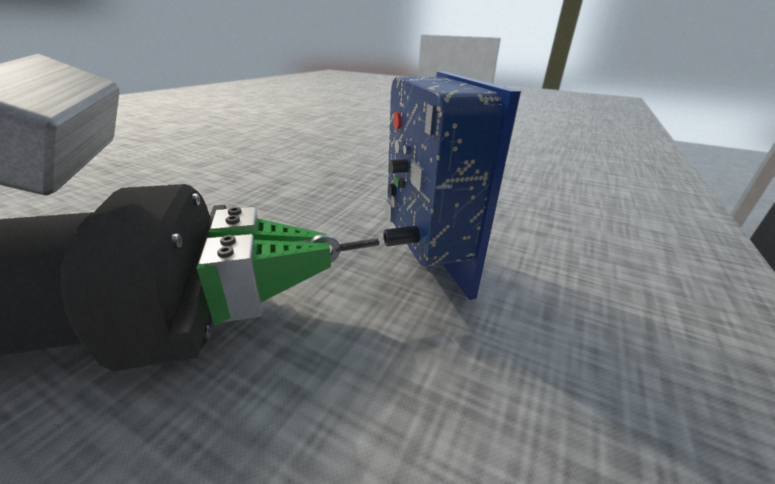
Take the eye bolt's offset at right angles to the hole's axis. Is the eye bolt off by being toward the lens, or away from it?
Away from the lens, 4 mm.
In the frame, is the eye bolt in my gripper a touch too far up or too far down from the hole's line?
down
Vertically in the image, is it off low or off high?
Low
